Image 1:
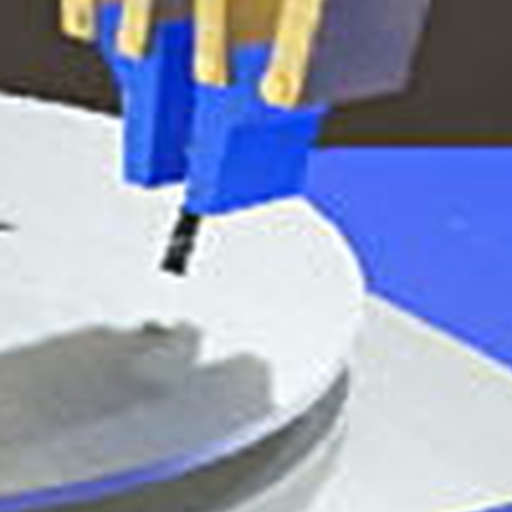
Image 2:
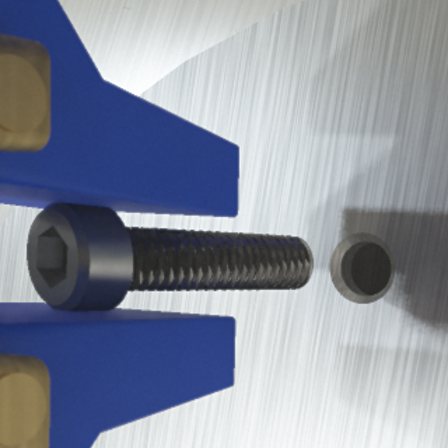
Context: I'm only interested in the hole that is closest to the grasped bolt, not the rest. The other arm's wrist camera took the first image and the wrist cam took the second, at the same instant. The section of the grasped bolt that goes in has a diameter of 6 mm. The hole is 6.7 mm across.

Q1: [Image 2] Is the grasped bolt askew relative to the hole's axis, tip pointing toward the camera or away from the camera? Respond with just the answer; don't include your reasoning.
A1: toward
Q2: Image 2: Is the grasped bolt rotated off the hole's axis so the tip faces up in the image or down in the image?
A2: up
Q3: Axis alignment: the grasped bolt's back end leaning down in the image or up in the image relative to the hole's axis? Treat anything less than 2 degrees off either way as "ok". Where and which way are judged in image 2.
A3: down
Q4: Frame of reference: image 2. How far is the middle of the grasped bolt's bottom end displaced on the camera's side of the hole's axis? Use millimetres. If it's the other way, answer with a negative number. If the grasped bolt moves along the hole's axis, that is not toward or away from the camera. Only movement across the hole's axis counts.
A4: -2.9
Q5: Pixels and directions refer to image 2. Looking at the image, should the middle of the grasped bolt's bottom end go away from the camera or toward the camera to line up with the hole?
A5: toward
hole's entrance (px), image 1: [154, 326]
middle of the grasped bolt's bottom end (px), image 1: [171, 274]
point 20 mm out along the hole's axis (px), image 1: [165, 223]
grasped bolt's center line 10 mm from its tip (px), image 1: [189, 221]
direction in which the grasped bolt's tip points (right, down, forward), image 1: [-0.27, 0.94, 0.19]
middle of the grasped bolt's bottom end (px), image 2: [296, 262]
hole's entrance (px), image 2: [362, 268]
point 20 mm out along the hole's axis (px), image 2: [265, 261]
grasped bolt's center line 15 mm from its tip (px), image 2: [167, 259]
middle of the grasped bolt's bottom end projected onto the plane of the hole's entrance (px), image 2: [340, 266]
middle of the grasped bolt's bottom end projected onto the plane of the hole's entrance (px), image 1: [166, 323]
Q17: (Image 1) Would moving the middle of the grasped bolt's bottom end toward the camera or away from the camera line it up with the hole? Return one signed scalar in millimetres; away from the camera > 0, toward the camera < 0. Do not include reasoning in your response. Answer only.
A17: -2.0
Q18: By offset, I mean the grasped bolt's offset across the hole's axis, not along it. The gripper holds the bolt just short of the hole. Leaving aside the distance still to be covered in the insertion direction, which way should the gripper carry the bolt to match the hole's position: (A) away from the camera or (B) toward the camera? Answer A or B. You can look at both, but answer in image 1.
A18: B
